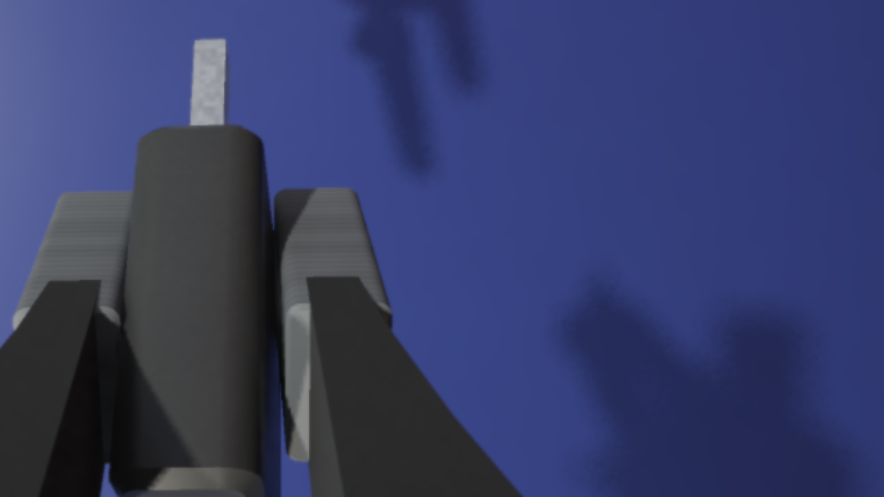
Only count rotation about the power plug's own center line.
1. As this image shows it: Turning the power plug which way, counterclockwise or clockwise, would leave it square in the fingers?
clockwise
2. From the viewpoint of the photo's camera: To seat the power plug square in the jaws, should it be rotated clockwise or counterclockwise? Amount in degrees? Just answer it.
clockwise, 4°
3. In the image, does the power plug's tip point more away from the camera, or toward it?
away
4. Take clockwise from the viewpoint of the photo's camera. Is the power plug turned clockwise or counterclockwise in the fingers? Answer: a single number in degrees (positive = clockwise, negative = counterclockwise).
-4
